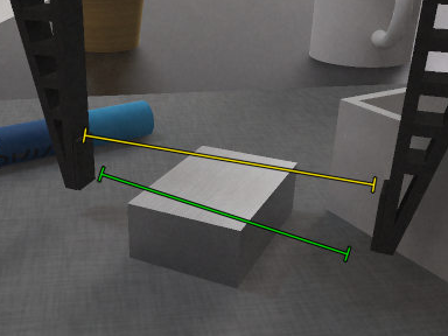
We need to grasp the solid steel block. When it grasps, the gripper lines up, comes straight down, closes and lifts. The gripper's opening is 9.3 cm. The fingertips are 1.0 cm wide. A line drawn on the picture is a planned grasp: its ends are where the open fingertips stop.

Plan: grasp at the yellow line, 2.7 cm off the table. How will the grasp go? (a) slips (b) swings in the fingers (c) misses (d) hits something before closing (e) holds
c
